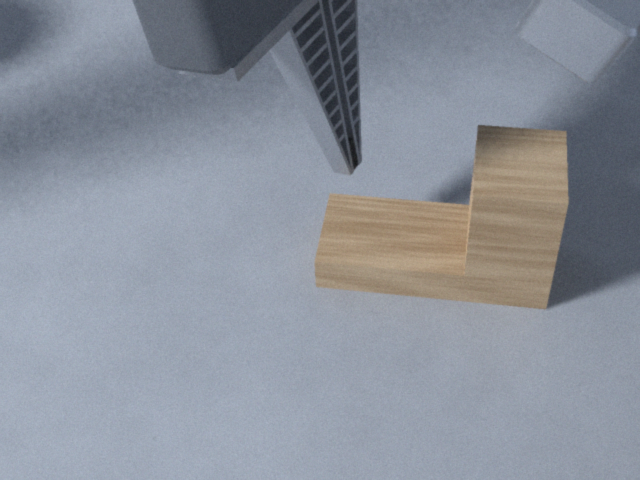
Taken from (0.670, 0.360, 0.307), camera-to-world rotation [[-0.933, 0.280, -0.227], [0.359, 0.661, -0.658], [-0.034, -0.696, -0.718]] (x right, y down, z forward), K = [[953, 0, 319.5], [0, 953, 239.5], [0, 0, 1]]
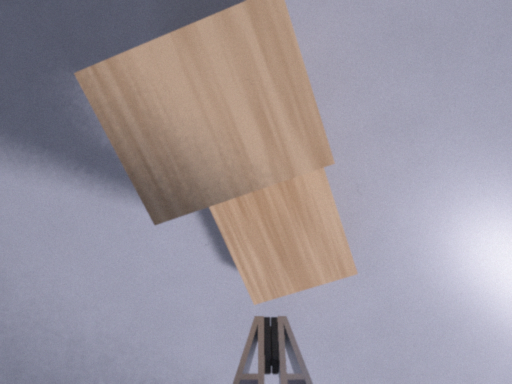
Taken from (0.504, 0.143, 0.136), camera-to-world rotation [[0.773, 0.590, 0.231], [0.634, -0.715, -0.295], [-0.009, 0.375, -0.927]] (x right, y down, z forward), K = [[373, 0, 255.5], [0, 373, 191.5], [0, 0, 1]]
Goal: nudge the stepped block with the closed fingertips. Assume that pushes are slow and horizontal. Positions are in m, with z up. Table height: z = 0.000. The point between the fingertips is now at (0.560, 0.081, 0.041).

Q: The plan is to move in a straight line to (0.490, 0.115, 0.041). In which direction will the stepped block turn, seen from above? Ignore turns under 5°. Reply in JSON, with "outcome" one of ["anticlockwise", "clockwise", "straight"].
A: {"outcome": "clockwise"}

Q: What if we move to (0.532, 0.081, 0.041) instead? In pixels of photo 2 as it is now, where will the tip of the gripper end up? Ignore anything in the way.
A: (199, 277)

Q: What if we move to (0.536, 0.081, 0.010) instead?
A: (220, 235)

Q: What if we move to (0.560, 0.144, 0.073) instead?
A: (492, 239)
